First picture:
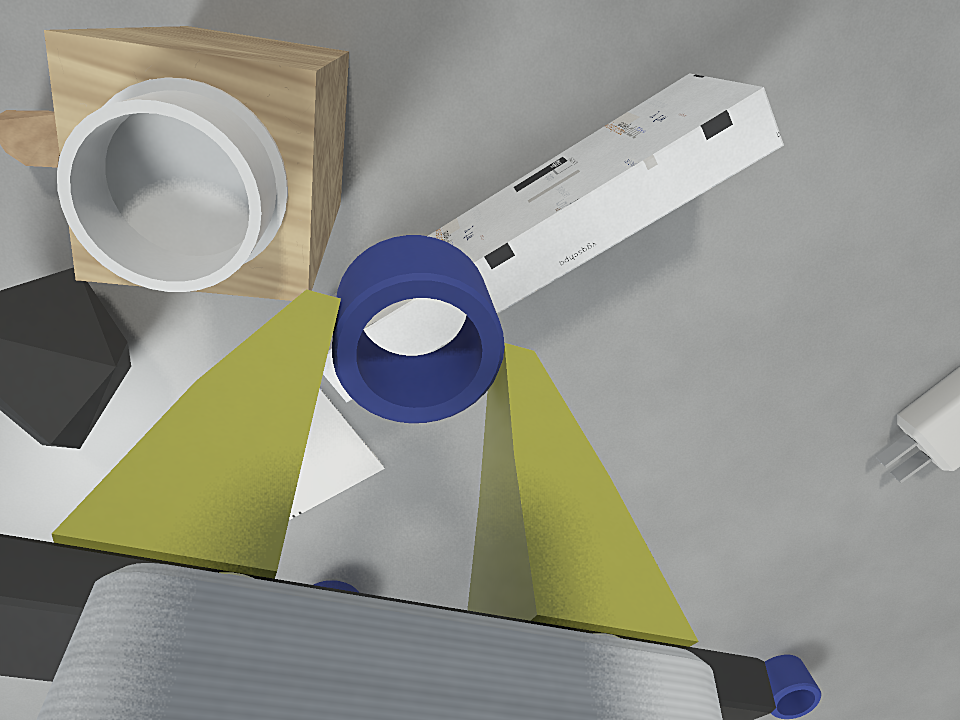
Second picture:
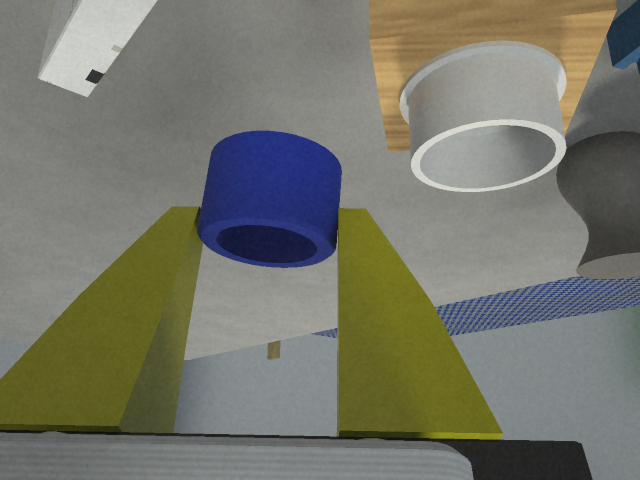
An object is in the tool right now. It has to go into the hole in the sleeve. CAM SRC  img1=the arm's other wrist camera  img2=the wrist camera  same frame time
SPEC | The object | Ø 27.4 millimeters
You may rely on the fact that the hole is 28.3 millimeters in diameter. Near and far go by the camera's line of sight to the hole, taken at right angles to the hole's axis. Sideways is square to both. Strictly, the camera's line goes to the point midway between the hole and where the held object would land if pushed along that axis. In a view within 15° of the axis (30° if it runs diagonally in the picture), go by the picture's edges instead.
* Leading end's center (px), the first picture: [413, 307]
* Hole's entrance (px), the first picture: [161, 202]
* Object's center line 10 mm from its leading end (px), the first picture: [416, 333]
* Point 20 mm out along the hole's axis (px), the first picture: [116, 236]
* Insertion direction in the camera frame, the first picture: [-0.10, -0.45, 0.89]
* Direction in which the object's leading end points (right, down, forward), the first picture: [-0.15, -0.50, 0.85]
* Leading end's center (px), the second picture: [276, 167]
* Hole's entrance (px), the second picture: [485, 160]
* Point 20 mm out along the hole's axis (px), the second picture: [494, 247]
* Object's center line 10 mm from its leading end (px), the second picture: [271, 211]
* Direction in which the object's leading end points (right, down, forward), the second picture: [0.08, -0.92, 0.38]
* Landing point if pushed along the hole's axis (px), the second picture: [277, 148]
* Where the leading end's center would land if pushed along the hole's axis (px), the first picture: [412, 298]
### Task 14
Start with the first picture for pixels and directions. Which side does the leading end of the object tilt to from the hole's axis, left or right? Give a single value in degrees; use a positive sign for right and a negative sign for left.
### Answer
-4
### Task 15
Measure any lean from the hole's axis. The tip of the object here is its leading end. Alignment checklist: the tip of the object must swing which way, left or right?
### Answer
right
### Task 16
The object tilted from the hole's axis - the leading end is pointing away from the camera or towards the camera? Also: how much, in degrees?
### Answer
1° towards
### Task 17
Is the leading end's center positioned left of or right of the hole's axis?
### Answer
Right
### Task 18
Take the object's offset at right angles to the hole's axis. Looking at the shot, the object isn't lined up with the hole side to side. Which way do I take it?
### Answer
Left
